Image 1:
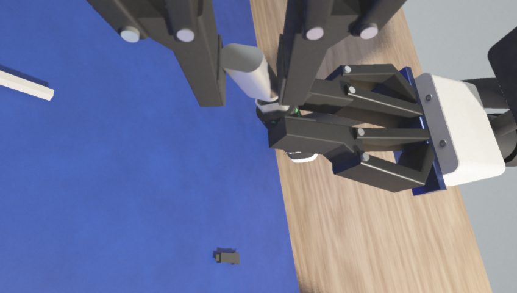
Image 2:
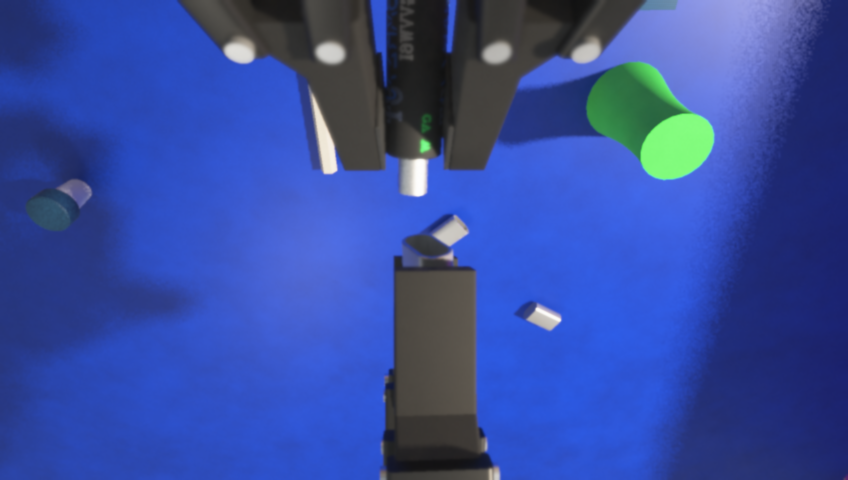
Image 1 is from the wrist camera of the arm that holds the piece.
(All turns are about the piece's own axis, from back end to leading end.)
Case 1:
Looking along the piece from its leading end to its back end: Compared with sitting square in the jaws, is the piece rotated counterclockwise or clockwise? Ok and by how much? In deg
23.7° counterclockwise
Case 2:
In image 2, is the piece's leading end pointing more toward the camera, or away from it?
toward
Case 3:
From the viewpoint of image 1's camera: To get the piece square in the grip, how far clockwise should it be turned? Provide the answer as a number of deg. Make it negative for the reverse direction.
-23.7
